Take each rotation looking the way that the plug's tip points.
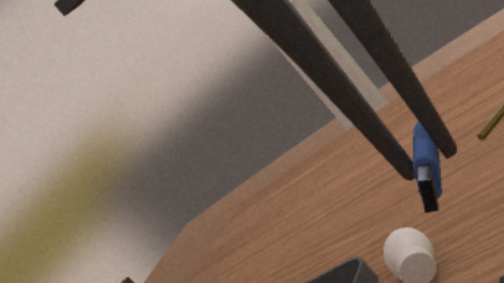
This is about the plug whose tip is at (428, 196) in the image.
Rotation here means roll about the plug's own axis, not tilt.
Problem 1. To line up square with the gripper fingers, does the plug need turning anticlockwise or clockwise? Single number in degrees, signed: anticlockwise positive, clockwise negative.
-21
